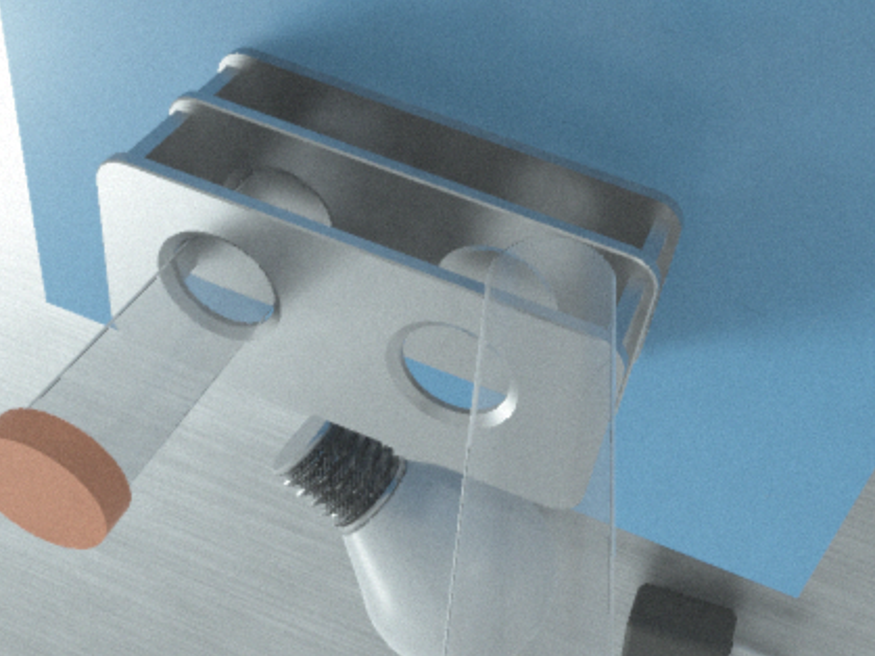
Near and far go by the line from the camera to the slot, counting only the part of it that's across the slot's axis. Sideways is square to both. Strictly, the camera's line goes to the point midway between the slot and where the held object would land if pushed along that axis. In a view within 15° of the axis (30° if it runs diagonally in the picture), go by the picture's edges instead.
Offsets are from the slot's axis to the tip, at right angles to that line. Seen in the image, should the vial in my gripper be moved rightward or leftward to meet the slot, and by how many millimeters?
Leftward, 6.2 mm
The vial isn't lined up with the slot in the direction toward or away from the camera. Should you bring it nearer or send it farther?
Farther
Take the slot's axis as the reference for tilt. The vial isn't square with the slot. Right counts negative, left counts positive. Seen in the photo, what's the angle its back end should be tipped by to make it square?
17°
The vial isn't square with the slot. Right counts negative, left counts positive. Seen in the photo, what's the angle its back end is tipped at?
-17°
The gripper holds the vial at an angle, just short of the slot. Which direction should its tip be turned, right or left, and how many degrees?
Right, 17 degrees
